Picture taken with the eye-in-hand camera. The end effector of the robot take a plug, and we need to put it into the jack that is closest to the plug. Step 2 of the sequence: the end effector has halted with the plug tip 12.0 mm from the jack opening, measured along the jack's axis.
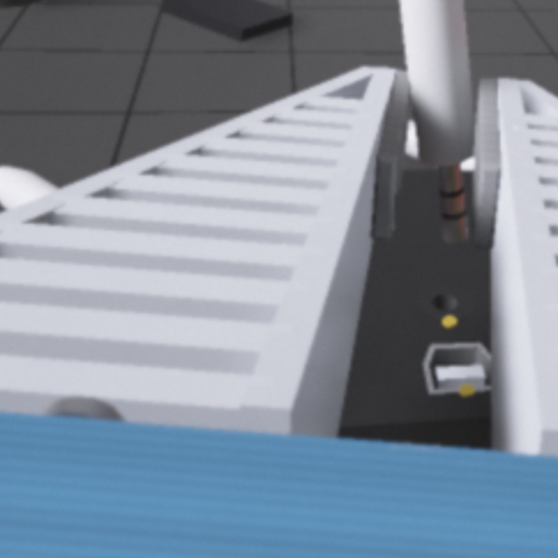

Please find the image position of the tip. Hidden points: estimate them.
(456, 239)
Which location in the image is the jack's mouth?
(444, 302)
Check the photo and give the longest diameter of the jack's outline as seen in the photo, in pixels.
25
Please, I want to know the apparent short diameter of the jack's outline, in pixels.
15
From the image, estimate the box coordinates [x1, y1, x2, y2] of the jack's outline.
[432, 295, 457, 310]
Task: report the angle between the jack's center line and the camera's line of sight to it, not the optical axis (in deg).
54.7
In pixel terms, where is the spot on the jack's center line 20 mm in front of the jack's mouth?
(455, 182)
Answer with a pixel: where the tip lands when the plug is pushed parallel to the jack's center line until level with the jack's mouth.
(449, 312)
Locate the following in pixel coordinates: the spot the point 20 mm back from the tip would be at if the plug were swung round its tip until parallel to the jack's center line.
(468, 113)
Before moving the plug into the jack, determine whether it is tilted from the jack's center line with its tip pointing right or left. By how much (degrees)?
10.0° right
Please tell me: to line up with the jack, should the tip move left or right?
left
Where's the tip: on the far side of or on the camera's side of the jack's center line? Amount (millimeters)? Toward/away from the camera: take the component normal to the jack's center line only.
2.1 mm to the camera's side
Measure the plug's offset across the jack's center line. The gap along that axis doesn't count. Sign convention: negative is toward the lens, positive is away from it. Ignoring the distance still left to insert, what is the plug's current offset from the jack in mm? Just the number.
-2.1
